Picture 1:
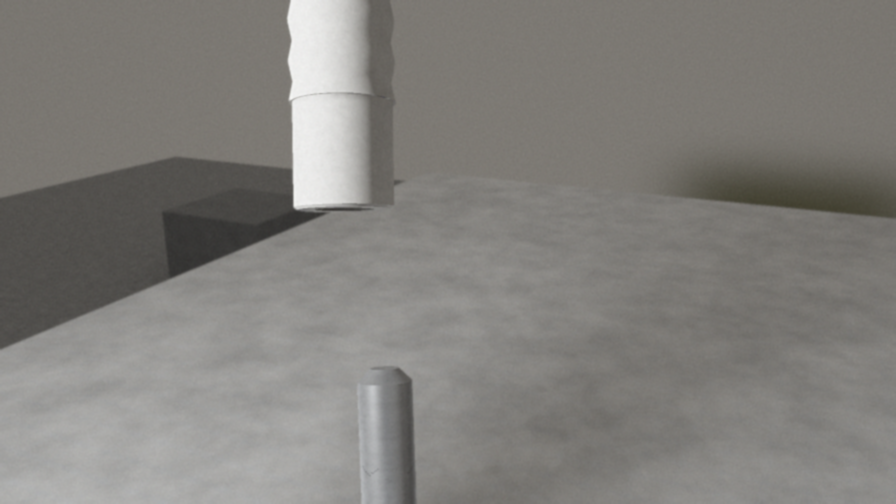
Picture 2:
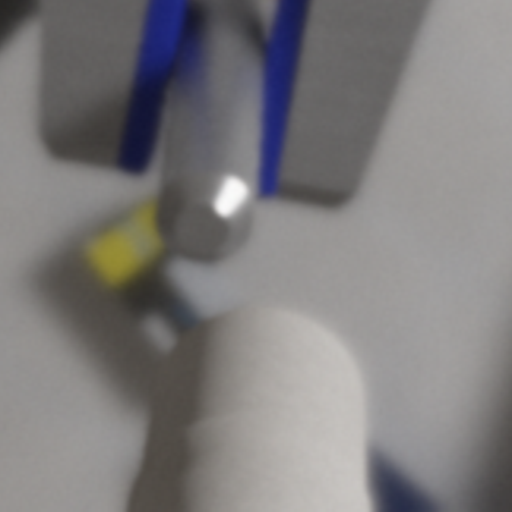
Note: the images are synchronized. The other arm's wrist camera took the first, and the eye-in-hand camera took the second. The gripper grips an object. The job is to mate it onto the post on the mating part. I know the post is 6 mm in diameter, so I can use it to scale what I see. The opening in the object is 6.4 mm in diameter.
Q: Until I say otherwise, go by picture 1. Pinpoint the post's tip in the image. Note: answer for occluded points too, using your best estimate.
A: (384, 368)

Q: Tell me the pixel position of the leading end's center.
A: (344, 209)

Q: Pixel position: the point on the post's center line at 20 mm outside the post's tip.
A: (377, 183)

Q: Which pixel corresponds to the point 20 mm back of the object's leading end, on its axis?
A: (341, 26)

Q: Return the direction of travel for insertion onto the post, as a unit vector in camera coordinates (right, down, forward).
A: [0.04, 1.00, -0.01]

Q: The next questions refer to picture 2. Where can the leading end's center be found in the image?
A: (258, 400)

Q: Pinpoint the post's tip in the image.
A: (202, 229)

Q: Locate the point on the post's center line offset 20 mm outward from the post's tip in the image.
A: (184, 407)

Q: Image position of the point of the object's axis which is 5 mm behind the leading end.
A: (254, 451)

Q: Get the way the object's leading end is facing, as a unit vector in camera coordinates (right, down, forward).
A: [0.01, -0.24, 0.97]

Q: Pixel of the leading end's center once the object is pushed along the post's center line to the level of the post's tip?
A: (266, 246)

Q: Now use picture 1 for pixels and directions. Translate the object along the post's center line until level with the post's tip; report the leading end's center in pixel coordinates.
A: (350, 368)

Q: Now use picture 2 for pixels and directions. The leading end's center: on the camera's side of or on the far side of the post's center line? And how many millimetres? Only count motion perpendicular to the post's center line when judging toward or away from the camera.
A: far side, 0.8 mm

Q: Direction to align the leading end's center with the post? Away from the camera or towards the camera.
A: towards

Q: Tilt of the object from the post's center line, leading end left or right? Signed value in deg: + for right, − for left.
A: +1

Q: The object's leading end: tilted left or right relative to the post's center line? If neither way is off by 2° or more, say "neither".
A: neither

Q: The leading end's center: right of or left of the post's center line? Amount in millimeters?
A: right, 3.7 mm

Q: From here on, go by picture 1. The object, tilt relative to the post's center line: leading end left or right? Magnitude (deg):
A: left, 1°
